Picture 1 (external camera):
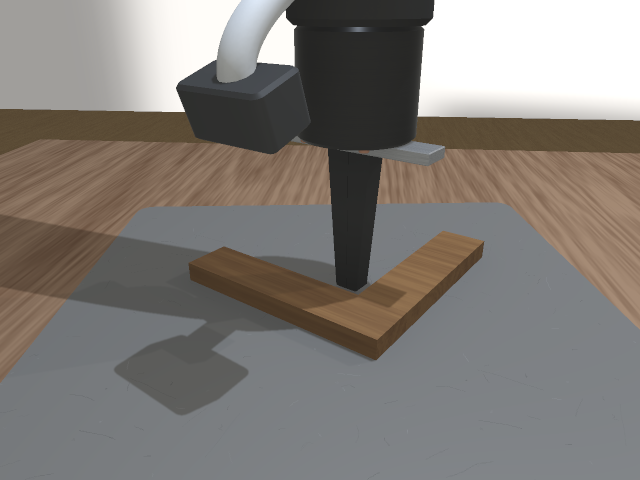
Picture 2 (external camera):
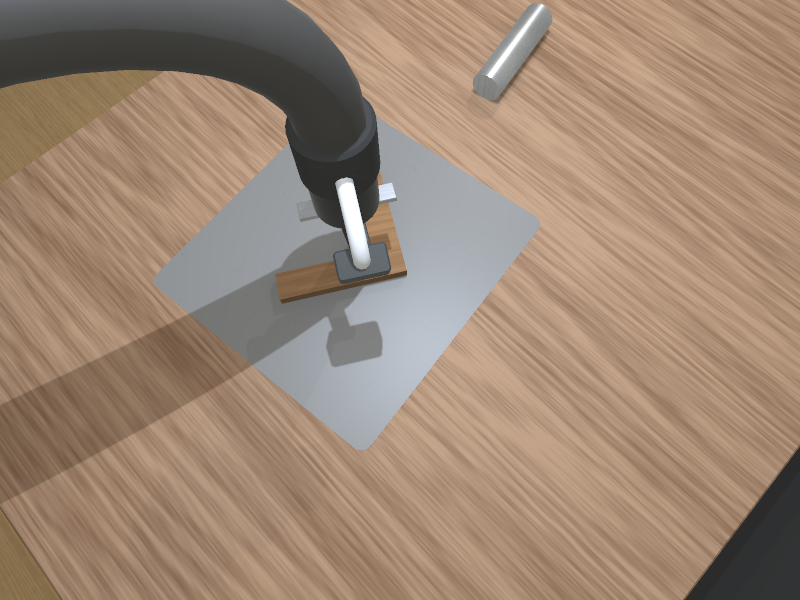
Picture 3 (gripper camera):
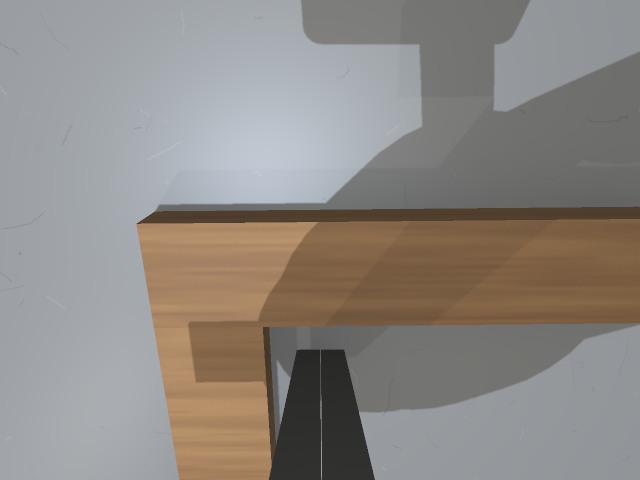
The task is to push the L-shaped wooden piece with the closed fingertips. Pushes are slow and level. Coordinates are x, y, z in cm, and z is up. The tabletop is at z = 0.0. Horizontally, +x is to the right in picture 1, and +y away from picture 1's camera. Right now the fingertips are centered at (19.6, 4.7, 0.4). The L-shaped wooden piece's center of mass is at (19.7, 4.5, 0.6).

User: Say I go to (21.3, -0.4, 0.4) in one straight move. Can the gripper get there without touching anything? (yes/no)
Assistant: no
